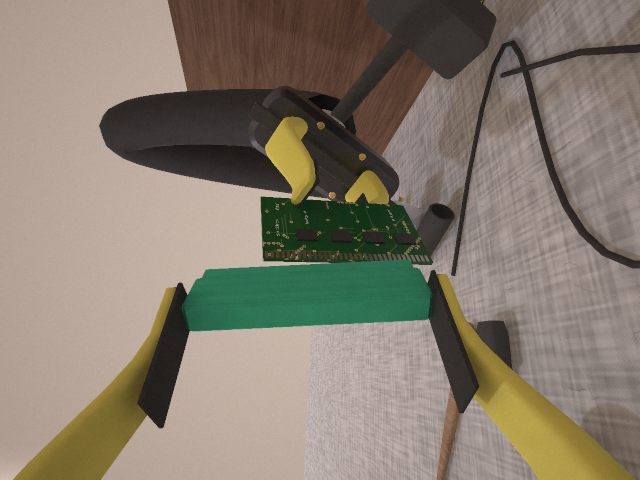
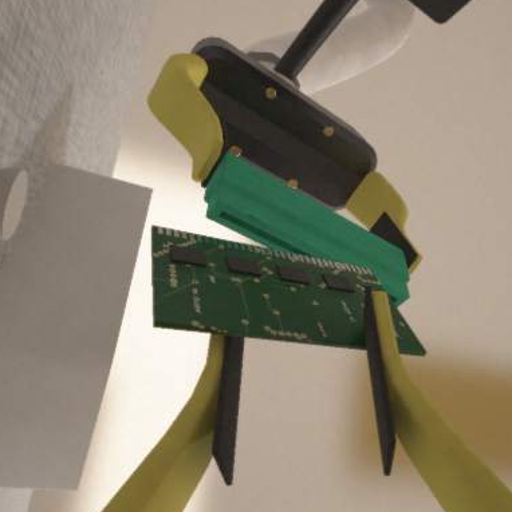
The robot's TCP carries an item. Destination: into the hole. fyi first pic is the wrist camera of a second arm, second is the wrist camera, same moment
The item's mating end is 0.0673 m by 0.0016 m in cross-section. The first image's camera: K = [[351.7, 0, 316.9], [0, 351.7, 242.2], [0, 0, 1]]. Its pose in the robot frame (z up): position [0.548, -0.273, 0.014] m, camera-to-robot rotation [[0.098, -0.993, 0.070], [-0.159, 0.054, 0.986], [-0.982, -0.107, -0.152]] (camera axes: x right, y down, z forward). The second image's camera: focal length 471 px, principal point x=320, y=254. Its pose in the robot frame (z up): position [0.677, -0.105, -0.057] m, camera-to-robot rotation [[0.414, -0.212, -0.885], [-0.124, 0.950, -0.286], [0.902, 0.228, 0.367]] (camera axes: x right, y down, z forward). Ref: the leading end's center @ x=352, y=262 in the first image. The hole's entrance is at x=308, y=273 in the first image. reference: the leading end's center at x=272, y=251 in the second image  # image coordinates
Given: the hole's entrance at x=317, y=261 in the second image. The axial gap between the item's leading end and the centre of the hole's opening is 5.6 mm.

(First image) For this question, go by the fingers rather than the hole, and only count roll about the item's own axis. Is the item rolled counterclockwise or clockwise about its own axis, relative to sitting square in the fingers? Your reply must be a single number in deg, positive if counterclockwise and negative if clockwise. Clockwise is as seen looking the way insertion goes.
-26.1
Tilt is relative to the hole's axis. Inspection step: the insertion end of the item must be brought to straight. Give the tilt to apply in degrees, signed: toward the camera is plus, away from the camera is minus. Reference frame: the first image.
16.5°
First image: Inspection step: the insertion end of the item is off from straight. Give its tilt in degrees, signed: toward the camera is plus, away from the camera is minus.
-16.5°
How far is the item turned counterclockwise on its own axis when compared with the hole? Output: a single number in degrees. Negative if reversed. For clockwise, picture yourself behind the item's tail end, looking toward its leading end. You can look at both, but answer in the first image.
+11.3
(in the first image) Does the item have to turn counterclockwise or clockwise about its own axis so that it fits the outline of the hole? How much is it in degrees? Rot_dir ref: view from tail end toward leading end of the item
11.3 degrees clockwise
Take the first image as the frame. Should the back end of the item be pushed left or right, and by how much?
Right, 5.0°
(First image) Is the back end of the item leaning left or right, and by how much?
Left, 5.0°
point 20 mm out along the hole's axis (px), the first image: x=308, y=247
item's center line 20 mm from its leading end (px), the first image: x=342, y=228
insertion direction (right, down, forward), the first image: [0.02, 0.46, -0.89]
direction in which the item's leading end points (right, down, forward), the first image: [0.14, 0.67, -0.72]
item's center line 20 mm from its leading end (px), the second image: x=289, y=292
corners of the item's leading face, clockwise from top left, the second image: x=157, y=225, x=367, y=267, x=364, y=271, x=155, y=230
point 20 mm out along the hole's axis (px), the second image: x=320, y=311
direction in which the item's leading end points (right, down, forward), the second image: [-0.30, -0.54, 0.79]
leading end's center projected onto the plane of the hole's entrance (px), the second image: x=273, y=238
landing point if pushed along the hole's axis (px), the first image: x=354, y=269
